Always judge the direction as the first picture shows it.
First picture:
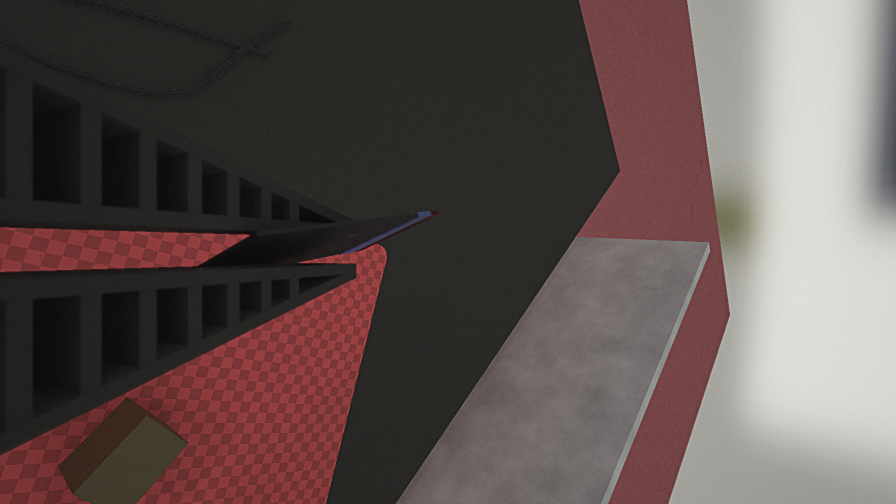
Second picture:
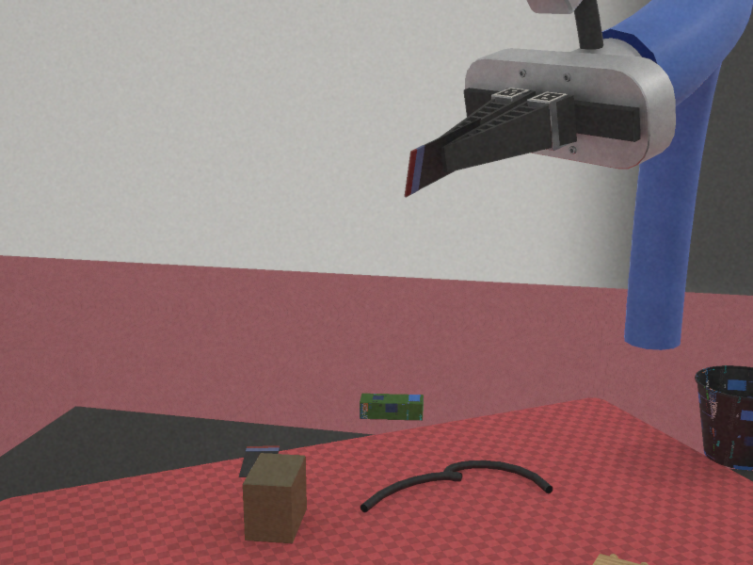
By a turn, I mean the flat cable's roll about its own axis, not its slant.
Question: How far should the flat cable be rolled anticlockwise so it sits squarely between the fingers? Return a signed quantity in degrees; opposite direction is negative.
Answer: -20
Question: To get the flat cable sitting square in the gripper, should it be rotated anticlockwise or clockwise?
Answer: clockwise
